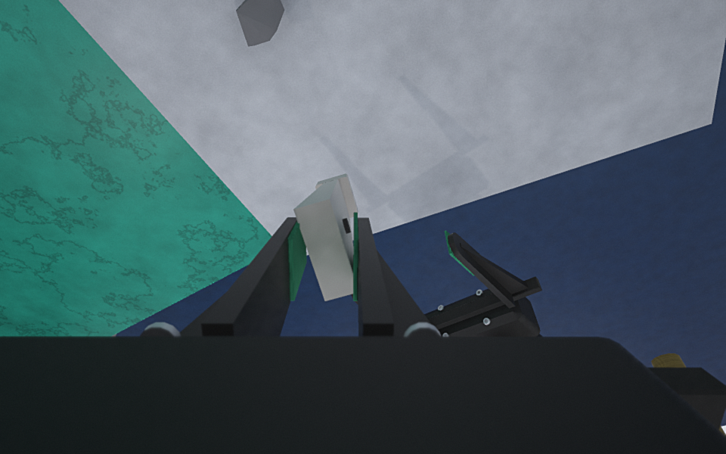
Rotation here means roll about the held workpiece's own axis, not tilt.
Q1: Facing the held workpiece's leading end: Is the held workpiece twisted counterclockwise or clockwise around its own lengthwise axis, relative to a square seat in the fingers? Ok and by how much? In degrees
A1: 17 degrees clockwise
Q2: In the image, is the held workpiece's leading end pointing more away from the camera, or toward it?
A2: Away
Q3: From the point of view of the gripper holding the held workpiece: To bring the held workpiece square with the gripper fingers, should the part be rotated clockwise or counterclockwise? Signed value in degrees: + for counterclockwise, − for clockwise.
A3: -17
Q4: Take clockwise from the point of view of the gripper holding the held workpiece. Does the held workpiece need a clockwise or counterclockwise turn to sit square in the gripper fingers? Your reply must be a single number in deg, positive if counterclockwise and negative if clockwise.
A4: -17
